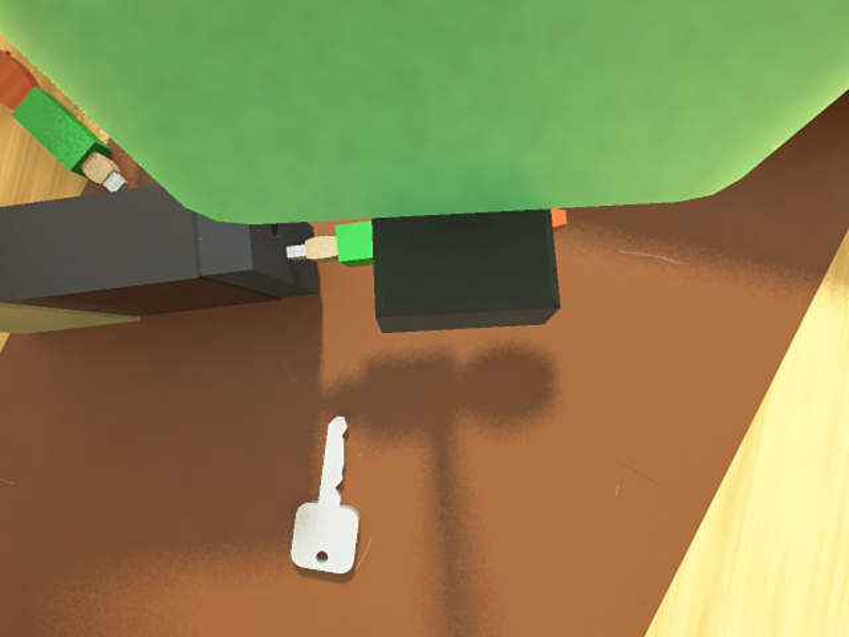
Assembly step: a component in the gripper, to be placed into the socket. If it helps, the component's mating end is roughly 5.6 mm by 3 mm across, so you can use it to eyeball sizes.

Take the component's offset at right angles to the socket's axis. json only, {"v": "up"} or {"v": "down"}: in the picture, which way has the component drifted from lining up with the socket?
{"v": "down"}

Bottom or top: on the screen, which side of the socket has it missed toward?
bottom

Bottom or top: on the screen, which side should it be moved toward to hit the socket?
top

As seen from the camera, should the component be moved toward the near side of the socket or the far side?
near

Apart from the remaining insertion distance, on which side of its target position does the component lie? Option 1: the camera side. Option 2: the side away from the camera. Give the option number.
2
